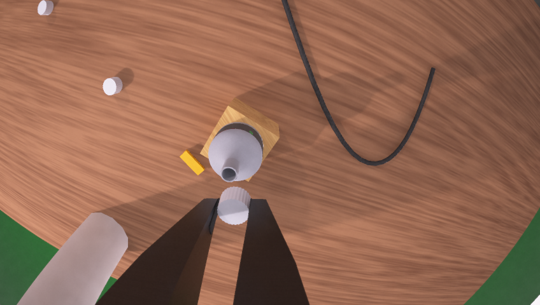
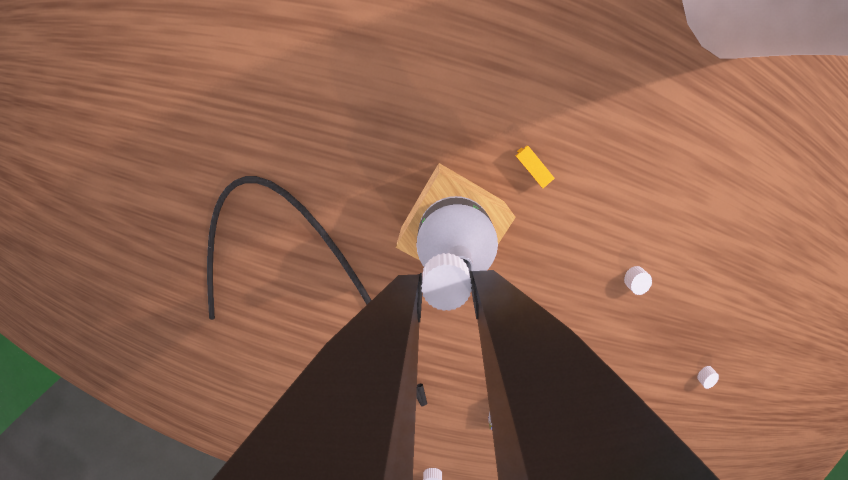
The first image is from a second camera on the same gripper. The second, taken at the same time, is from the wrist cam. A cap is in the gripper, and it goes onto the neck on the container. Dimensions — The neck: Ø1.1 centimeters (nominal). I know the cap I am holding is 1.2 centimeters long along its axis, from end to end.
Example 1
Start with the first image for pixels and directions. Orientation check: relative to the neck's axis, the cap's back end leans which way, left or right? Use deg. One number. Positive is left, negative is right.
-0.5

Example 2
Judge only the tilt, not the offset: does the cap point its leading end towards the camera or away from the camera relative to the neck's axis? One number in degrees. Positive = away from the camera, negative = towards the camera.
-2.0

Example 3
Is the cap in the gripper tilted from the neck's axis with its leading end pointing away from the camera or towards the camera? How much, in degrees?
towards, 2.0 degrees

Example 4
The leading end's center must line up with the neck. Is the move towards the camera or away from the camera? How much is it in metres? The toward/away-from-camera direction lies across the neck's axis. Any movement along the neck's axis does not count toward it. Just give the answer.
towards, 0.0035 m

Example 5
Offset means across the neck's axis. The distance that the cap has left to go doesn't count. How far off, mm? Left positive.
-7.9 mm

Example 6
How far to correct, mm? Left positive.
7.9 mm
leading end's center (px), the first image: (235, 199)
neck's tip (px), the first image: (228, 174)
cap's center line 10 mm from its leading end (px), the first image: (233, 210)
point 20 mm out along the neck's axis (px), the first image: (223, 190)
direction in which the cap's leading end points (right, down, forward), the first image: [0.01, -0.41, 0.91]
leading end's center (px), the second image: (445, 275)
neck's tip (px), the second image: (460, 268)
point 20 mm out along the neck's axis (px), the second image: (463, 288)
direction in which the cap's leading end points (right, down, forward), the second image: [0.03, -0.28, 0.96]
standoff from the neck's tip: 0.0195 m
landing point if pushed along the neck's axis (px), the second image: (444, 256)
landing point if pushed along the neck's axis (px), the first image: (239, 182)

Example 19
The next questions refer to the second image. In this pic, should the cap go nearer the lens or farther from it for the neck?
Farther

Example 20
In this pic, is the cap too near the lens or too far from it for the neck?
Too near
